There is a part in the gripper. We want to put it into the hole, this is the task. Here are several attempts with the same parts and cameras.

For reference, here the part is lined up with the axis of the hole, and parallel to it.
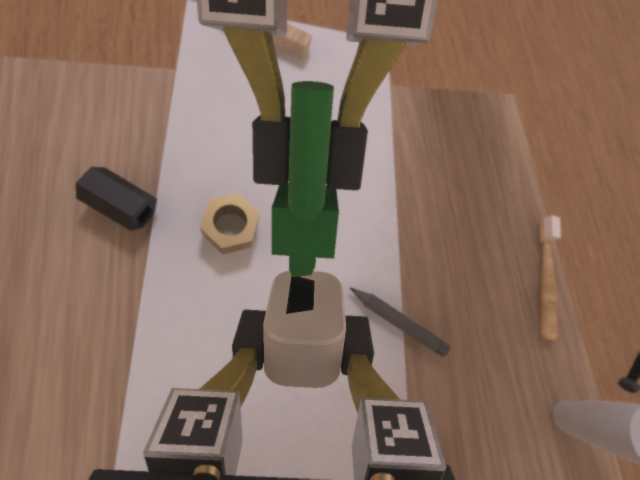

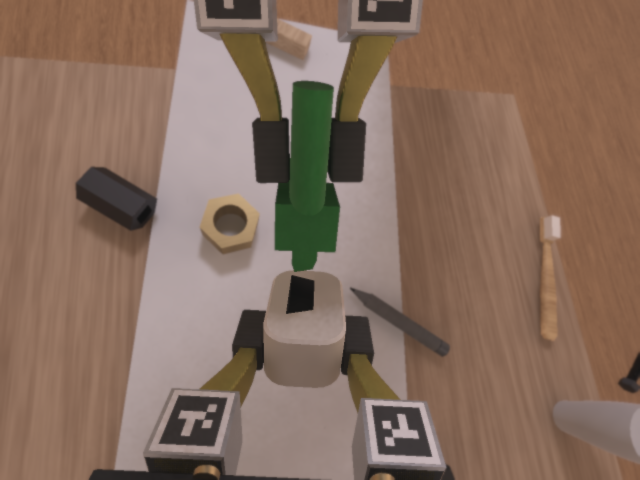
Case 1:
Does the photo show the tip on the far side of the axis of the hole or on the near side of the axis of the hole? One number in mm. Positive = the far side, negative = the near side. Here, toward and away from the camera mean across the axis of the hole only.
3
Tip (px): (303, 259)

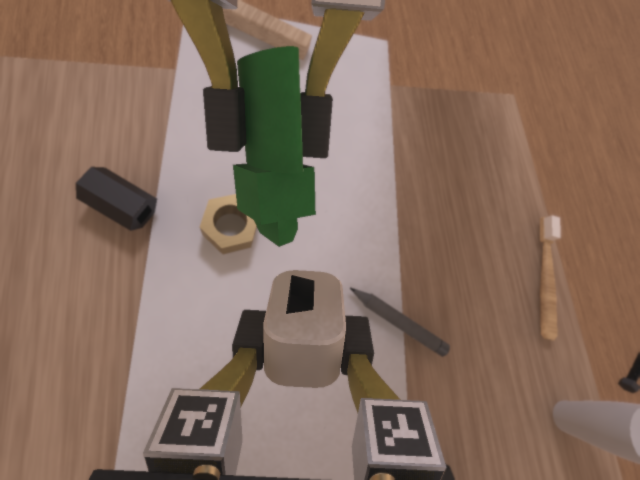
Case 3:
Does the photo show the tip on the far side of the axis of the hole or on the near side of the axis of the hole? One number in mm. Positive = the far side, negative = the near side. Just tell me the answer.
6
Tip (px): (276, 237)
